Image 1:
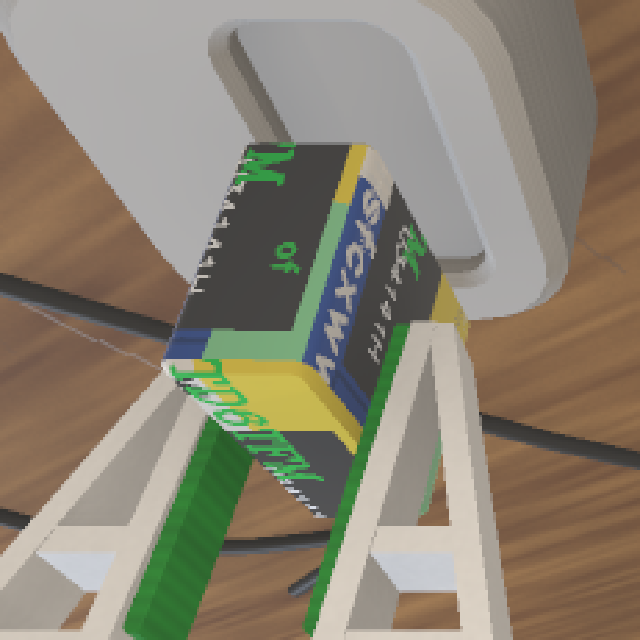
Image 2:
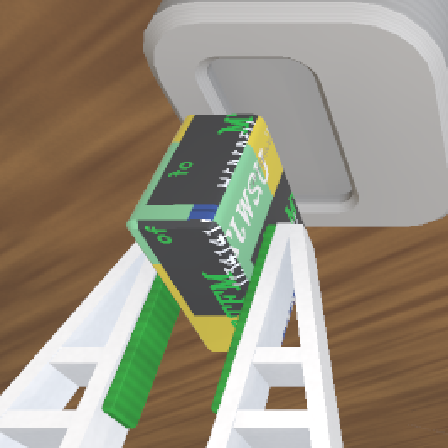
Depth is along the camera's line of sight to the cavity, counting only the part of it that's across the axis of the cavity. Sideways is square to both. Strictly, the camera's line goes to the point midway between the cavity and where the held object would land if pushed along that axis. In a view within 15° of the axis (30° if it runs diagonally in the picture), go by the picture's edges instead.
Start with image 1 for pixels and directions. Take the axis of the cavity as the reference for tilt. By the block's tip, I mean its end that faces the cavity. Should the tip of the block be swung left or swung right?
It should be swung right.

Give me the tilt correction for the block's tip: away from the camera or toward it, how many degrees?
Away from the camera, 5°

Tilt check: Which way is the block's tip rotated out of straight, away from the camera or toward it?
The tip is rotated 5° toward the camera.

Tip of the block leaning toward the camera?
Yes

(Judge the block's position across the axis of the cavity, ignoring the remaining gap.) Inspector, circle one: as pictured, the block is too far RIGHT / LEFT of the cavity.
Right

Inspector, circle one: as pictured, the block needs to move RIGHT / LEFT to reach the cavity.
Left
